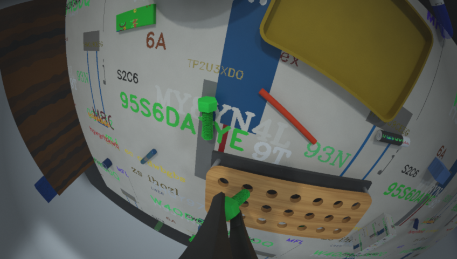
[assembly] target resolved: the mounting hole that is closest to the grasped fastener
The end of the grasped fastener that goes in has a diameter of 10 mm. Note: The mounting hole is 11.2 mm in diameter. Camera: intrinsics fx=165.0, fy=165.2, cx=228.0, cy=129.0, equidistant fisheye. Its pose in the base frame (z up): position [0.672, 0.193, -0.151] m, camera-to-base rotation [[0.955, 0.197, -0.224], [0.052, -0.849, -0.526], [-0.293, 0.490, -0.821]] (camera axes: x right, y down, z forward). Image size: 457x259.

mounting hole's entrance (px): (247, 188)
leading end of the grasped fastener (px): (245, 193)
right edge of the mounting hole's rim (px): (252, 190)
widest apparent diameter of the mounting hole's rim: 12 px
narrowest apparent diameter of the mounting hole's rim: 9 px
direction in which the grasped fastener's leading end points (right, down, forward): [0.48, 0.01, 0.88]
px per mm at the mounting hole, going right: 1.1
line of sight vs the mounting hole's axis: 41 deg
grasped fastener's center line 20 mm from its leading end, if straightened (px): (240, 209)
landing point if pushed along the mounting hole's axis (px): (246, 188)
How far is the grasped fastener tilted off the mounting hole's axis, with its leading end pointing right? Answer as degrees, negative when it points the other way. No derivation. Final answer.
16
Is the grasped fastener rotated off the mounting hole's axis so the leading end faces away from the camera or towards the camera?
away
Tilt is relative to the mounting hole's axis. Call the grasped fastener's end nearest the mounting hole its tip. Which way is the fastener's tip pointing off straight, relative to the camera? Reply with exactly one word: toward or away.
away
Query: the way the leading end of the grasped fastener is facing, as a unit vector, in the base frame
[0.26, -0.44, -0.86]
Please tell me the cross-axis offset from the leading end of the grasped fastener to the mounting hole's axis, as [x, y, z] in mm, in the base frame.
[0.3, 0.3, 0.0]
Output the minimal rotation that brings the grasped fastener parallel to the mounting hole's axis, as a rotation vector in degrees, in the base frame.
[17, 15, -3]
